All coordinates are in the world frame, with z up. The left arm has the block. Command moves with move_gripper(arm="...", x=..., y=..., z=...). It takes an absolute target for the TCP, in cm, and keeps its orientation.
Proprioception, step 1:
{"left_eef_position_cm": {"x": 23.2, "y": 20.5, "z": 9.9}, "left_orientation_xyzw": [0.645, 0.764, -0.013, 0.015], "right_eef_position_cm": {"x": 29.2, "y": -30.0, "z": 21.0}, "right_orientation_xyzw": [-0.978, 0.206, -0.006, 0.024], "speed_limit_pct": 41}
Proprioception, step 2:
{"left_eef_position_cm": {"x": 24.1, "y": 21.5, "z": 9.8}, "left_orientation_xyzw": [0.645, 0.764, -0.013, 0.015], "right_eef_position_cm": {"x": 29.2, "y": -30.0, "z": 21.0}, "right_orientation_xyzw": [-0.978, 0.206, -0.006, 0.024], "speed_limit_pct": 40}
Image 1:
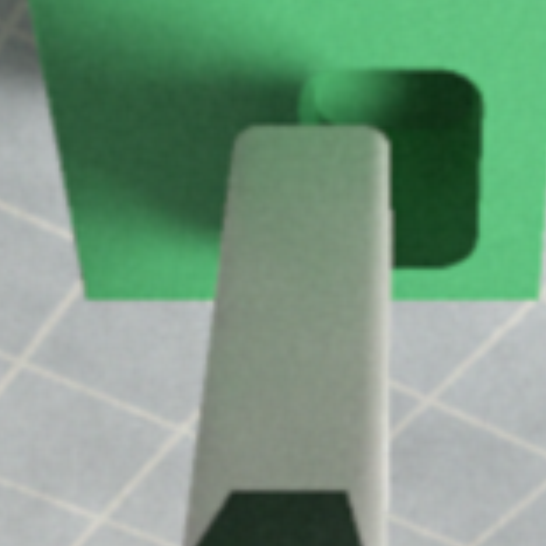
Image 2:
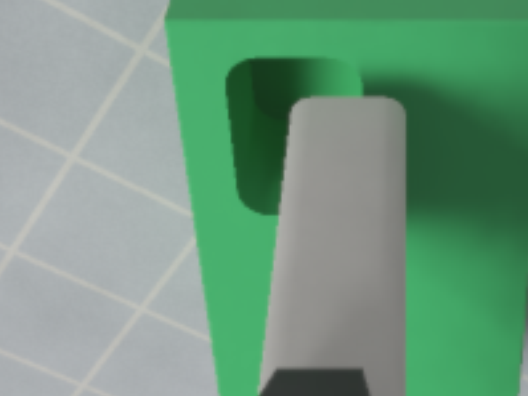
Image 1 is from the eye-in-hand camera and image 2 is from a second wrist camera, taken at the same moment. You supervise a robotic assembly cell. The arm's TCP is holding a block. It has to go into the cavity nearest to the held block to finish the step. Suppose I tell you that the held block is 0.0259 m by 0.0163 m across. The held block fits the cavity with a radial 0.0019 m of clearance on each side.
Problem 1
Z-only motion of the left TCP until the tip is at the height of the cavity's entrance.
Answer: move_gripper(arm="left", x=24.1, y=21.5, z=9.2)
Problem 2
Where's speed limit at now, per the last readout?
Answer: 40%
